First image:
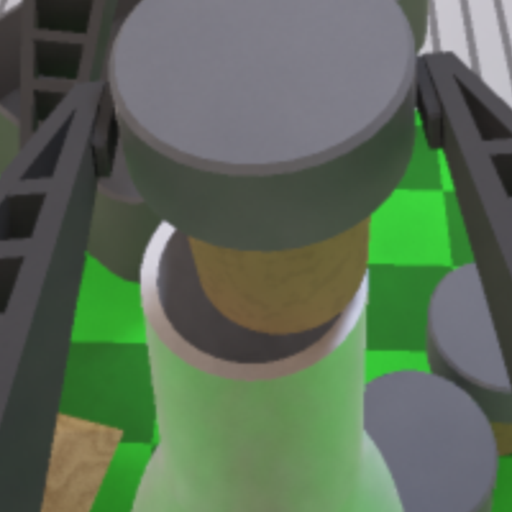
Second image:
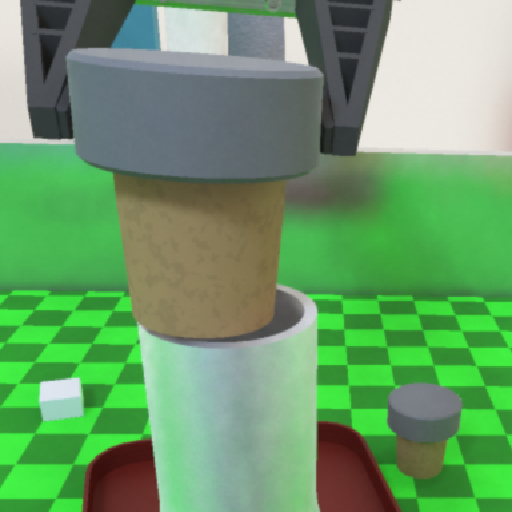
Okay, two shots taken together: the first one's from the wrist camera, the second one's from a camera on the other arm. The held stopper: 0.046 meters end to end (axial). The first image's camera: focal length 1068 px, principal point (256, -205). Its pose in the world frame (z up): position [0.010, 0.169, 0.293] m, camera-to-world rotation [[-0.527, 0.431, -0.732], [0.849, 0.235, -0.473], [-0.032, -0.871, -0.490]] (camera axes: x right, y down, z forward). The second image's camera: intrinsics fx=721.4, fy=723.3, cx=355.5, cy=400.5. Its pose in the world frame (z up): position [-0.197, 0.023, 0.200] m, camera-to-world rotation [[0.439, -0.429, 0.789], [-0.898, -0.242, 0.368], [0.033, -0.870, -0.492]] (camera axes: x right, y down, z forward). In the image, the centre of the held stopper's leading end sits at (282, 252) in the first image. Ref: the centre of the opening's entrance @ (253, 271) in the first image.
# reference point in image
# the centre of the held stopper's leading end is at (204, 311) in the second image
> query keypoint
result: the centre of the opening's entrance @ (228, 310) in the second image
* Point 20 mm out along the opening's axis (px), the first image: (249, 185)
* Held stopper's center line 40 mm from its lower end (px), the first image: (263, 75)
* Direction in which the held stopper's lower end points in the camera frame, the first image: [0.08, 0.85, 0.51]
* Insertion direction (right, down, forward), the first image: [0.03, 0.87, 0.49]
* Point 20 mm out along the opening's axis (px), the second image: (223, 213)
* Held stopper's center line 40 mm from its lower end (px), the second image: (199, 96)
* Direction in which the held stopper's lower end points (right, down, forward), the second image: [-0.08, 0.88, 0.46]
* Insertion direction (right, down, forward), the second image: [-0.03, 0.87, 0.49]
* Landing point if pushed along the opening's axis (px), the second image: (204, 315)
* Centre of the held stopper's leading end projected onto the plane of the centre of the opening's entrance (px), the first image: (282, 256)
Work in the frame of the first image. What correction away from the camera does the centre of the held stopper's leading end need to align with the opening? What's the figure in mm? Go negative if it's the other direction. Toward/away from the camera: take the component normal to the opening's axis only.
-2.5
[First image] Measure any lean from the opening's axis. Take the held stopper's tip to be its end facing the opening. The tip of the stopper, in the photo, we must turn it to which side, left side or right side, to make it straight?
left
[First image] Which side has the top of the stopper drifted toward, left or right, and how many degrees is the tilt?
Left, 3°
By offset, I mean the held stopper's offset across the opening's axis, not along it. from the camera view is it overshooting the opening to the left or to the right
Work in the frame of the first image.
to the right
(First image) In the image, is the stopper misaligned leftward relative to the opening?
No
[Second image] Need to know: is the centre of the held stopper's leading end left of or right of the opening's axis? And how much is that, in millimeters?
Left, 4.9 mm
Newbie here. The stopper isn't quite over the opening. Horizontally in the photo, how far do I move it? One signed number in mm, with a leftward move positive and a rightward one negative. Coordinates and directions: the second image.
-4.9 mm
